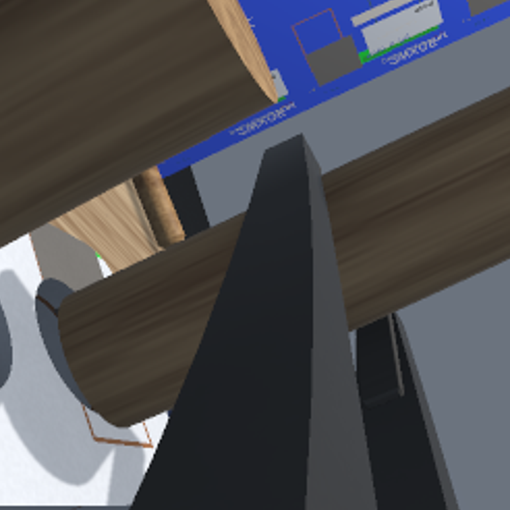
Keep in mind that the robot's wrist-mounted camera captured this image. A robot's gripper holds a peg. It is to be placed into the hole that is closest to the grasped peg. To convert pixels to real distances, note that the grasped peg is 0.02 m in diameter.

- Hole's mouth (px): x=79, y=346
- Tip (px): x=99, y=360
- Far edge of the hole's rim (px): x=104, y=334
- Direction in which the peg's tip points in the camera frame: [-0.90, 0.42, 0.10]
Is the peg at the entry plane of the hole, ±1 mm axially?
Yes
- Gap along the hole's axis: 0 mm
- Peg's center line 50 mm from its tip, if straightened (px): x=428, y=200
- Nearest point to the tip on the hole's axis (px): x=81, y=344
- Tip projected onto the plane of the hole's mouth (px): x=96, y=362
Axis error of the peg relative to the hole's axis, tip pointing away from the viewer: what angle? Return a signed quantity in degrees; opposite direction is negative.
+1
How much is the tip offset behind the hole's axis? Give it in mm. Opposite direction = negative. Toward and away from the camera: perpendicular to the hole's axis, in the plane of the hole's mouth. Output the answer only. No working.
+3
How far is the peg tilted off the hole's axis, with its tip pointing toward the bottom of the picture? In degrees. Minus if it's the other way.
-1
